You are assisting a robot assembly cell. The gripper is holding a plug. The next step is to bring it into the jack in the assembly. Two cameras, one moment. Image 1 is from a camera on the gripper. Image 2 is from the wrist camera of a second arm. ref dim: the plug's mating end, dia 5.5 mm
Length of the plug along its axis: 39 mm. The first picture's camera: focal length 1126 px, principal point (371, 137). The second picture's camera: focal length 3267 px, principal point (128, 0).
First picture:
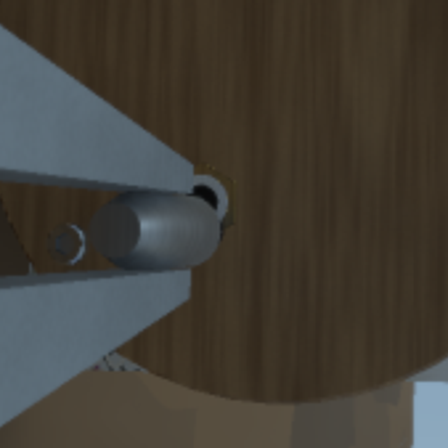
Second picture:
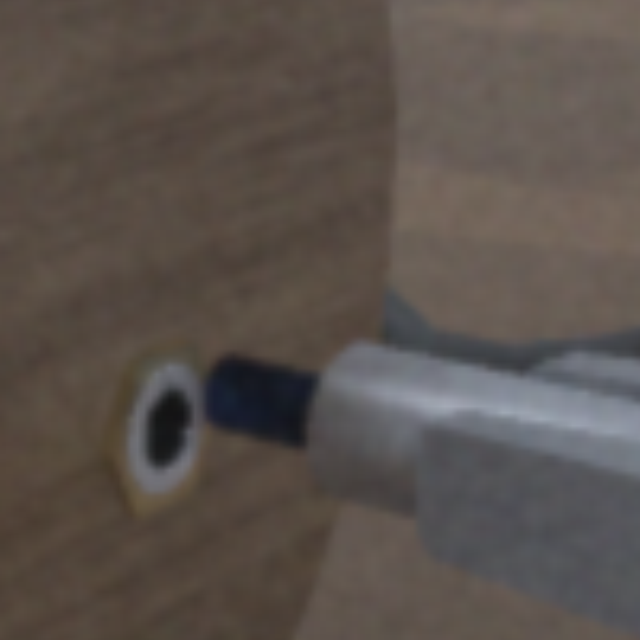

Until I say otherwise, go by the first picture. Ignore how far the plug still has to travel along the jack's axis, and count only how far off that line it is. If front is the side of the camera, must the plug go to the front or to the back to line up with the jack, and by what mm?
To the back, 1.9 mm.
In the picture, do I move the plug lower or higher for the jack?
Move it higher in the picture.
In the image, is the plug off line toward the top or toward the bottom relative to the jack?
Toward the bottom
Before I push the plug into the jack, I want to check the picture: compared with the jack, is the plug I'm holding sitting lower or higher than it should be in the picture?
lower
